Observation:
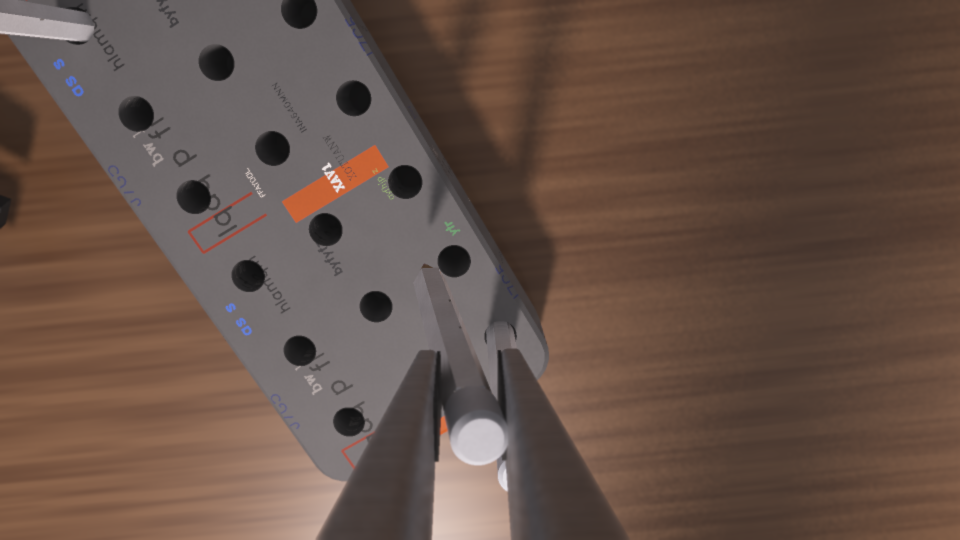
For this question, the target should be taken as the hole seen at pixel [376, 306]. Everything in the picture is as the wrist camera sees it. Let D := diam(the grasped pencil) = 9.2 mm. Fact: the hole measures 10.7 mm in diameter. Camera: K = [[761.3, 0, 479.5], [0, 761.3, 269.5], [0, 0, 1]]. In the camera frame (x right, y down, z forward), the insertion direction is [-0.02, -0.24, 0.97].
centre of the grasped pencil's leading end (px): (424, 264)
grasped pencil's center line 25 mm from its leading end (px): (431, 285)
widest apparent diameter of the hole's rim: 33 px
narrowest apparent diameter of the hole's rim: 31 px
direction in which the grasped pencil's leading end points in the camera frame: [-0.14, -0.23, 0.96]
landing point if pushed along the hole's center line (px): (426, 256)
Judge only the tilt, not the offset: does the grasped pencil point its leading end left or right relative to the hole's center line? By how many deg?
7° left
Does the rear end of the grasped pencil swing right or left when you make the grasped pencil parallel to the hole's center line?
left
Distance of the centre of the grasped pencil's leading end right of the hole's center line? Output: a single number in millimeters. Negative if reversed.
10.5
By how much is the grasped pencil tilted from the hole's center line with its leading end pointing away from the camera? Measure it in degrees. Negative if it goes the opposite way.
3
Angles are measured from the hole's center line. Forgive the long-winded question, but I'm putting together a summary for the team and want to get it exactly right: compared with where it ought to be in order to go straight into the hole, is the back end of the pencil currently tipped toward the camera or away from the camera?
Toward
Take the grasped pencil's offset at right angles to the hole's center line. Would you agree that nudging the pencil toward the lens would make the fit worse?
Yes
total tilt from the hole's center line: 7°
